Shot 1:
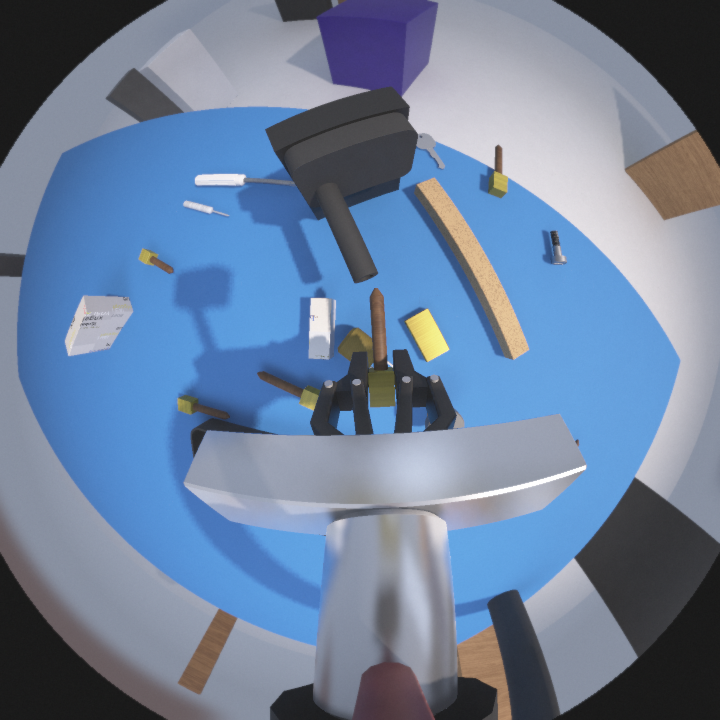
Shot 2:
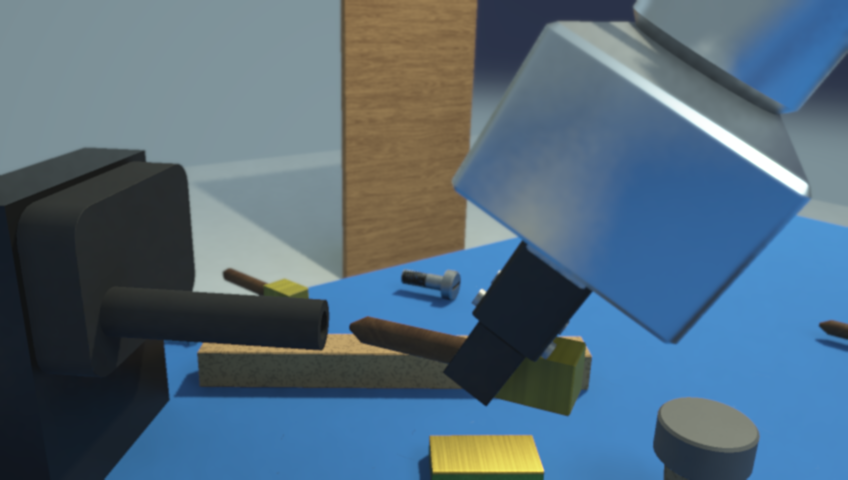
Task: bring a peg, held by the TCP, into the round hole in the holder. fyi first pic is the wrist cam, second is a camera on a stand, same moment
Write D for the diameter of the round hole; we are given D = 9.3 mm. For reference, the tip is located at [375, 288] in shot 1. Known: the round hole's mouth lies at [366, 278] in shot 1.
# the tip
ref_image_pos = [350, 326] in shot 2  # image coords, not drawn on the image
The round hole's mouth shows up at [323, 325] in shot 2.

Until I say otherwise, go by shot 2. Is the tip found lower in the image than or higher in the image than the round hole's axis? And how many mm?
Higher, 0.1 mm
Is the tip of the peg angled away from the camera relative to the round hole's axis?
Yes
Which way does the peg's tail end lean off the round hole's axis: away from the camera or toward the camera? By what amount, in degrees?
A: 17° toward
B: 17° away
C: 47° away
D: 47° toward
A
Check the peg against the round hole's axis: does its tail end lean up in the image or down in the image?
Down
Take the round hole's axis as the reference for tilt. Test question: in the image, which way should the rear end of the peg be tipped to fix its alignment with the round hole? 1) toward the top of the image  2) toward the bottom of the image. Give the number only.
1
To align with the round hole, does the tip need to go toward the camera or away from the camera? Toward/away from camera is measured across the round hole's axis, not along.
Toward
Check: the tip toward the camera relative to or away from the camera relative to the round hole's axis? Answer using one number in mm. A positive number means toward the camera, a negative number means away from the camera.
-3.4
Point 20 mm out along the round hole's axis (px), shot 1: [378, 307]
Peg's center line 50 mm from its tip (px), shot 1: [380, 366]
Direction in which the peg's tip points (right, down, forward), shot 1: [-0.07, -0.99, -0.14]
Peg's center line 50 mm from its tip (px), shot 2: [496, 360]
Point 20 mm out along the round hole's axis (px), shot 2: [385, 329]
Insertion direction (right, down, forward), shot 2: [-1.00, -0.05, 0.07]
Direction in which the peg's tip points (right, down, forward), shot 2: [-0.91, -0.16, 0.37]
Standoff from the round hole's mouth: 8.2 mm
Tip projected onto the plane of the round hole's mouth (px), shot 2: [326, 324]
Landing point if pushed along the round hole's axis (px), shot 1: [370, 276]
